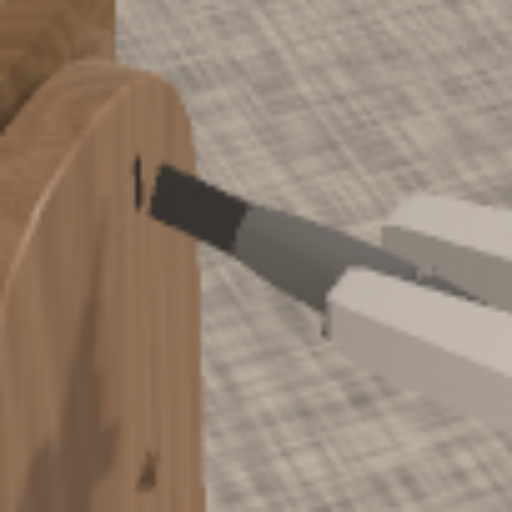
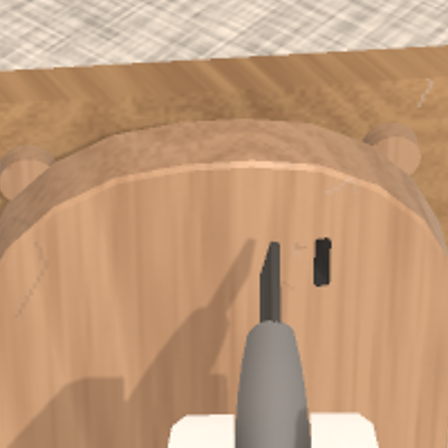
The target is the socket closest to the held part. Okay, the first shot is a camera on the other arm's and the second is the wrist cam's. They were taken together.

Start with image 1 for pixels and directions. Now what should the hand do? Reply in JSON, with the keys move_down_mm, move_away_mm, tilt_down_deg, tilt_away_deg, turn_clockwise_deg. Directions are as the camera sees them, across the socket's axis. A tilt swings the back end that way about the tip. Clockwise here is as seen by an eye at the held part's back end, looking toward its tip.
{"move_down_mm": -0.1, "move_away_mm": 6.6, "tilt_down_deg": -10, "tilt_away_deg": -1, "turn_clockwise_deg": -11}
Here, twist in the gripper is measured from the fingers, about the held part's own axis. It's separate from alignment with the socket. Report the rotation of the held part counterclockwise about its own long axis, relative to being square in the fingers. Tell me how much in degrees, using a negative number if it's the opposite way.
-13
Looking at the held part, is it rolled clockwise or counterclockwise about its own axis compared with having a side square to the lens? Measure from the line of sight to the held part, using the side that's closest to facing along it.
Counterclockwise
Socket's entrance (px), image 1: x=138, y=183
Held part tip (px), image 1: x=155, y=188
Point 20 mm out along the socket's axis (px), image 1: x=364, y=241
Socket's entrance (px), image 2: x=322, y=262
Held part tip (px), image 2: x=269, y=259
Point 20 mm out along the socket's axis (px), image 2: x=357, y=432
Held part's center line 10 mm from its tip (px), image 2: x=270, y=356
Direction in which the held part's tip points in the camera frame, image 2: [0.00, -0.61, 0.79]
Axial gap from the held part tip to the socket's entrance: 3.9 mm
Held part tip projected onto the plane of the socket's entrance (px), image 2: x=264, y=228
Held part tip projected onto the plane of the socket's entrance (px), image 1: x=111, y=177
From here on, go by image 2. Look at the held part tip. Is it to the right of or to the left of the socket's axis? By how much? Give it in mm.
4.4 mm left
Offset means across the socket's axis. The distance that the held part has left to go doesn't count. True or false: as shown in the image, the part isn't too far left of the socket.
False
